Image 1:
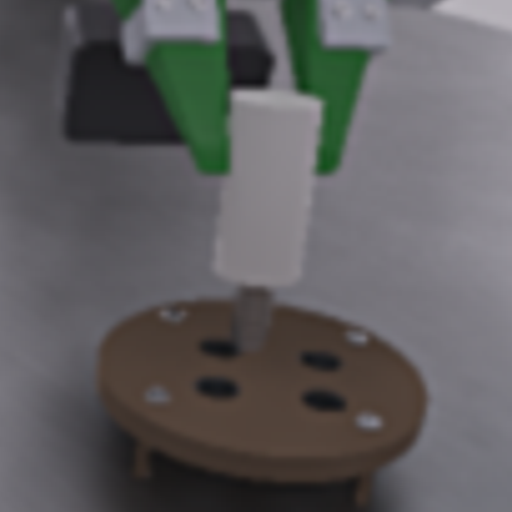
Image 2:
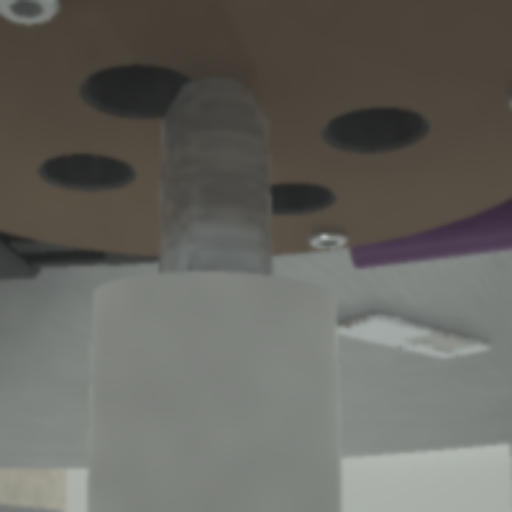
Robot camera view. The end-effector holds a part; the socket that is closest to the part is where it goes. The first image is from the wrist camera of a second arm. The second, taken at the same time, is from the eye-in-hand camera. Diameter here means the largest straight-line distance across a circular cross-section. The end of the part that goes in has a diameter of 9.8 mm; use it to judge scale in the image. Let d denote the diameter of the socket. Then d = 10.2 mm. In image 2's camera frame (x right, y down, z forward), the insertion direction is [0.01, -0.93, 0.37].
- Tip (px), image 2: [214, 93]
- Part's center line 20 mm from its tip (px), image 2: [216, 302]
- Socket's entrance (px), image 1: [220, 347]
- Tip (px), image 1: [247, 346]
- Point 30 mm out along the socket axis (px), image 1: [234, 234]
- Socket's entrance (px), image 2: [139, 93]
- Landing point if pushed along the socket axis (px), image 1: [247, 346]
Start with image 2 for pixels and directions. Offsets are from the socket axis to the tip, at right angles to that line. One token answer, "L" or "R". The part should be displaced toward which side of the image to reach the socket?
L
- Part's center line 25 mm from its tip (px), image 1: [259, 253]
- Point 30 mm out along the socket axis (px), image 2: [132, 416]
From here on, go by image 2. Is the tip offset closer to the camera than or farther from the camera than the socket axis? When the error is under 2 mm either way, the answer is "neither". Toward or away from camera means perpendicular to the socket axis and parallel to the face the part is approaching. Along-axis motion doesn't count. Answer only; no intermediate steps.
neither
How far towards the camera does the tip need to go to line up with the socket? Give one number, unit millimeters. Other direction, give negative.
-0.4
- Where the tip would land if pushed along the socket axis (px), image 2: [214, 92]
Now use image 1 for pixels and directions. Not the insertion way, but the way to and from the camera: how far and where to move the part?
2.7 mm closer to the camera
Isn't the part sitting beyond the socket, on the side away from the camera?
Yes
